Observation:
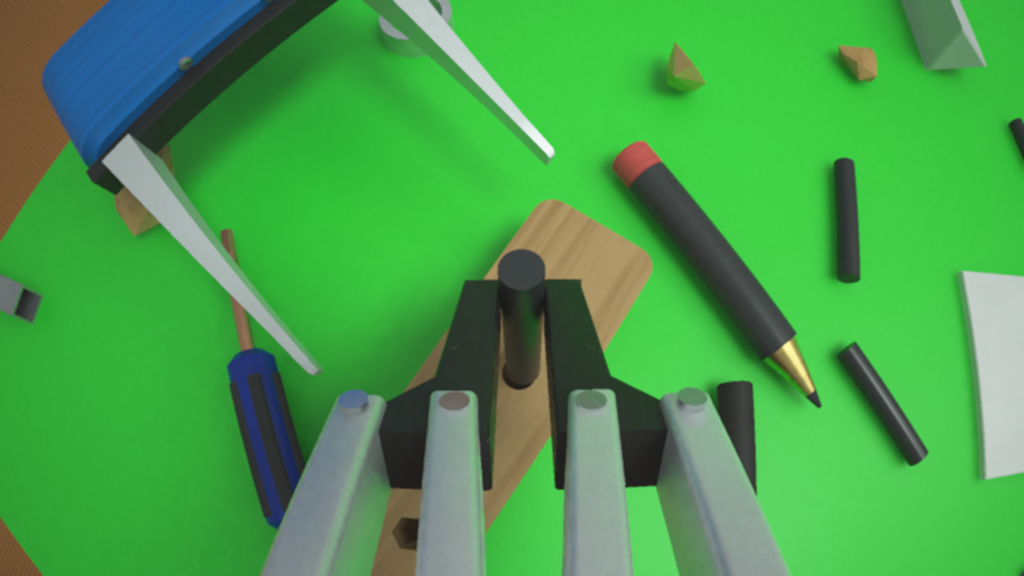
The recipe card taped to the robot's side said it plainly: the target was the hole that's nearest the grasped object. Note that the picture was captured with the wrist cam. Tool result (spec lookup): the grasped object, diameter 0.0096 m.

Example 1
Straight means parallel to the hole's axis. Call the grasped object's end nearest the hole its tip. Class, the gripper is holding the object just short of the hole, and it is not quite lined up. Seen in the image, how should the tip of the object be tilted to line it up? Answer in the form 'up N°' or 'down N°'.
up 11°
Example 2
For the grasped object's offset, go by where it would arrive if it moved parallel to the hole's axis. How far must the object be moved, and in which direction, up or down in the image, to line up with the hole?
1 mm down
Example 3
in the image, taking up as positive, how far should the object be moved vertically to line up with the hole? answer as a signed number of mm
-1 mm
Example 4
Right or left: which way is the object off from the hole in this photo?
It's off to the right.
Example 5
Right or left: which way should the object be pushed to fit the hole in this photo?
It should be pushed to the left.
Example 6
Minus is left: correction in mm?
-1 mm
